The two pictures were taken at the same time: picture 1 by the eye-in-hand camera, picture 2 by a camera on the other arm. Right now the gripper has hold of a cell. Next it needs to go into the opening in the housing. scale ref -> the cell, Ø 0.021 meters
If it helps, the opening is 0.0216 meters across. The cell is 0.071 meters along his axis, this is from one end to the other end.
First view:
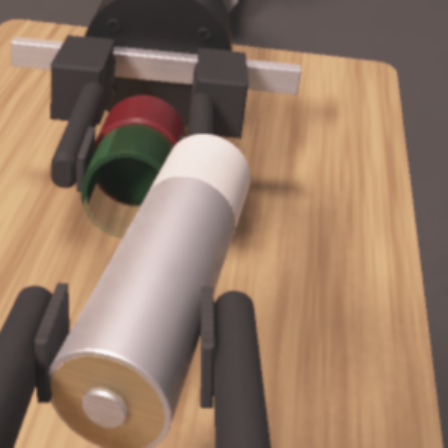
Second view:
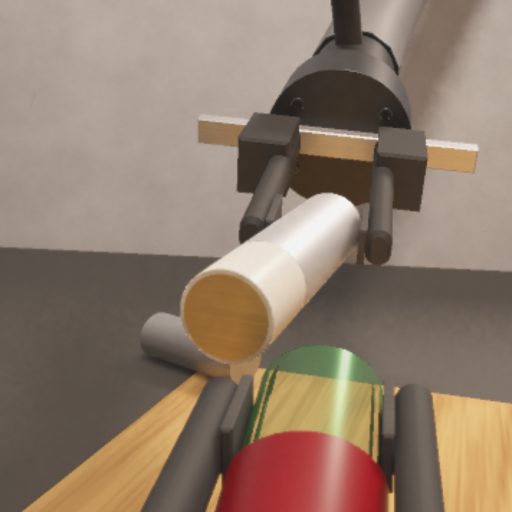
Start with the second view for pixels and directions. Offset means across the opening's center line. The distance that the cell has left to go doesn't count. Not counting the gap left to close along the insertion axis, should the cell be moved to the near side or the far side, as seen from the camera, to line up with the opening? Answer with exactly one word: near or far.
far
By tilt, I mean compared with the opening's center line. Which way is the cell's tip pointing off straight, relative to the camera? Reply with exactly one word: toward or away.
toward
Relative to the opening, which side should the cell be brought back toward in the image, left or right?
Right
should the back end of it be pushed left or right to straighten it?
left
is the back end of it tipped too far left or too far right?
right
